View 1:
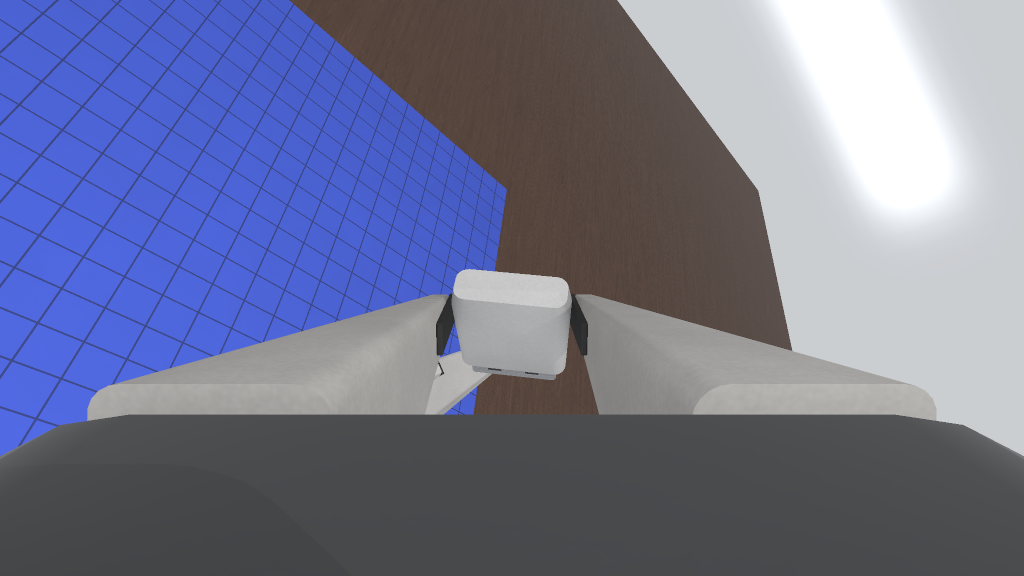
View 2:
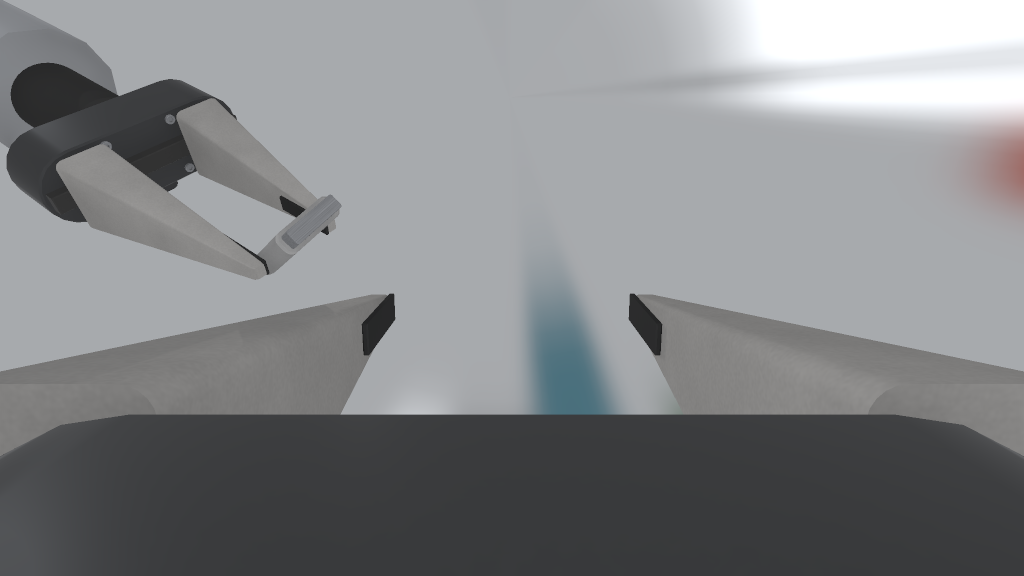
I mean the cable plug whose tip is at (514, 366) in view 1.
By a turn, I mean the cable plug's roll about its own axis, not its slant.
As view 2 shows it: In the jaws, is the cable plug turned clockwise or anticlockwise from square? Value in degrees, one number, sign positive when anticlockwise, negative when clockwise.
8
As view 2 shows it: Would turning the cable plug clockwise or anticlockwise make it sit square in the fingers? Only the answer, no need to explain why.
Clockwise
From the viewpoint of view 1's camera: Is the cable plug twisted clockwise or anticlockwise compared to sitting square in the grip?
Clockwise
